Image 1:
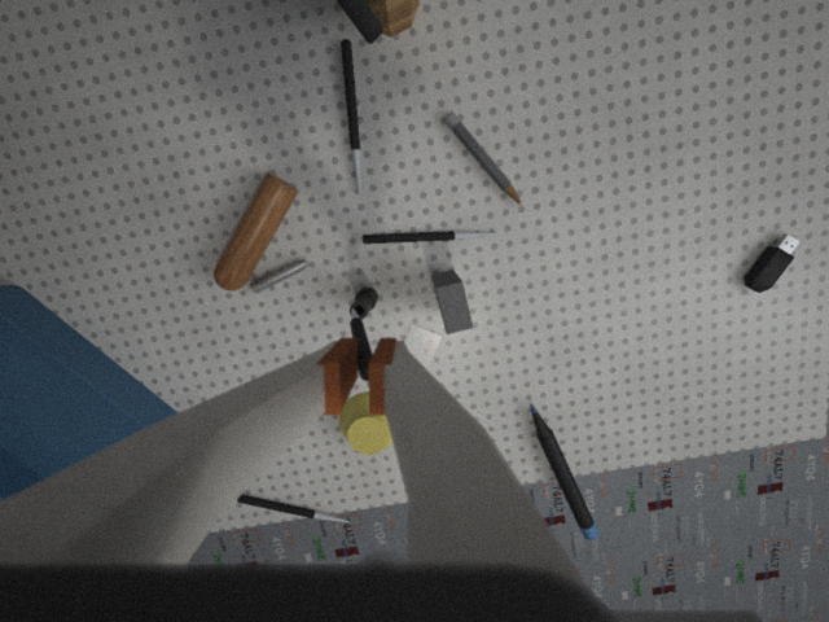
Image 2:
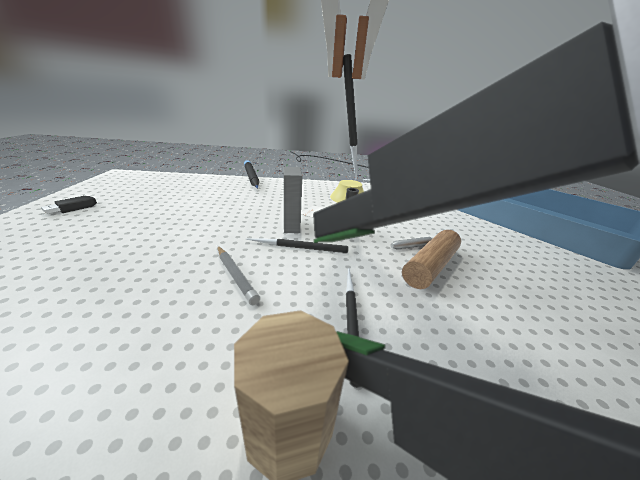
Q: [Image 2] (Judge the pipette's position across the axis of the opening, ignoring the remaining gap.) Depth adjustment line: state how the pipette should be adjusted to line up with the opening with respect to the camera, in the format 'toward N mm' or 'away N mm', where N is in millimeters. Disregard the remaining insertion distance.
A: away 4 mm
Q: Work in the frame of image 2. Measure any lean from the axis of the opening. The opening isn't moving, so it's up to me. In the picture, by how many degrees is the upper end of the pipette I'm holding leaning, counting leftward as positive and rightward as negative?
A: 13°
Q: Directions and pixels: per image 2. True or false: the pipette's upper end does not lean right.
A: true
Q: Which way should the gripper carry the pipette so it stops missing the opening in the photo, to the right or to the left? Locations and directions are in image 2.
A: It should carry it to the left.
